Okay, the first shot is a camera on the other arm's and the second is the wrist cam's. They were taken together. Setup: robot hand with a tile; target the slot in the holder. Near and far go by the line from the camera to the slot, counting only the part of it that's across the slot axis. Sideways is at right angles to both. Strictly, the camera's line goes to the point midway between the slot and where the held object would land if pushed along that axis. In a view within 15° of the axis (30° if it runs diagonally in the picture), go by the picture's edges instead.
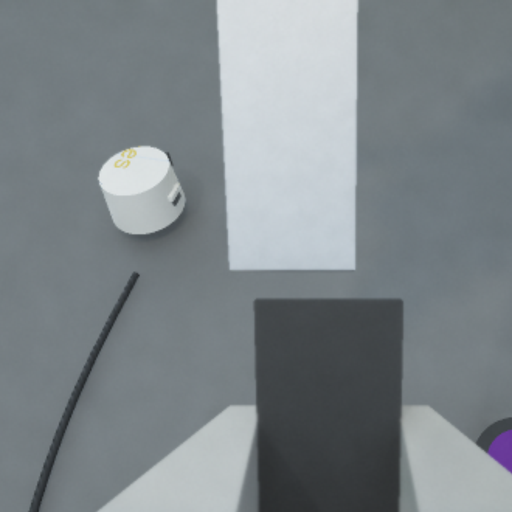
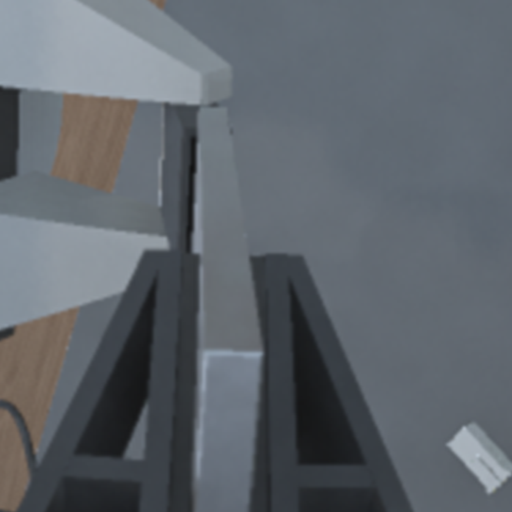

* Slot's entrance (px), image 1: x=329, y=298
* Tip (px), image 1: x=293, y=270
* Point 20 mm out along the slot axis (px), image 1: x=328, y=168
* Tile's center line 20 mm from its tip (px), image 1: x=290, y=135
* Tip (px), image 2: x=209, y=172
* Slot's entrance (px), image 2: x=203, y=202
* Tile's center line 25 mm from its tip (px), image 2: x=212, y=221
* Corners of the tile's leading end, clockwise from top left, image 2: x=199, y=106, x=226, y=106, x=220, y=237, x=193, y=236
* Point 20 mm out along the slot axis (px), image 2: x=218, y=242
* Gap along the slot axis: 4.4 mm
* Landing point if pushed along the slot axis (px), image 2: x=206, y=165
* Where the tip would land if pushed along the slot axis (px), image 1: x=293, y=298
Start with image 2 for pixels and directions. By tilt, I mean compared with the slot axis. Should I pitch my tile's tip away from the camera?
No.
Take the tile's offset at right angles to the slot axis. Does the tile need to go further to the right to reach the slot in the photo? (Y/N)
N
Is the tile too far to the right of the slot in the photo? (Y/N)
Y
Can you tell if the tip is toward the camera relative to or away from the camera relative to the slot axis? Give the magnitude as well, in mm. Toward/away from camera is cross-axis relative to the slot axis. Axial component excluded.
5.2 mm toward
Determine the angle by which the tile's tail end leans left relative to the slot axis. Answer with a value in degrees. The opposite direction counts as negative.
5
